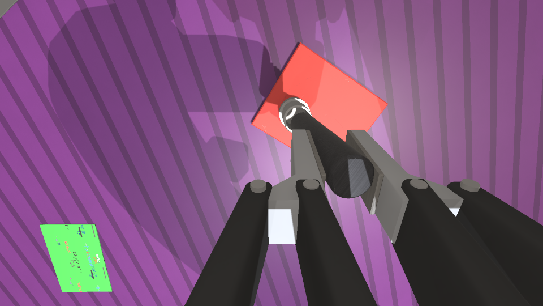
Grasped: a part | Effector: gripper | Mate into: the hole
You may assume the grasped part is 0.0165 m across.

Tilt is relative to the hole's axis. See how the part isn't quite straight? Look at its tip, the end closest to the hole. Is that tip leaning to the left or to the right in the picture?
Left
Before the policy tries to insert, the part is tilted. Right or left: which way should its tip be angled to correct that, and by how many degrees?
Right, 4 degrees
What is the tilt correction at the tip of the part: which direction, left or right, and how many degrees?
Right, 4°
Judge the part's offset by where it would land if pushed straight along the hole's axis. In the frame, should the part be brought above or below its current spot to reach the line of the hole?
Above
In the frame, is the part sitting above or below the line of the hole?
Below
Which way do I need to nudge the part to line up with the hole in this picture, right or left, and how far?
Left, 2.0 mm
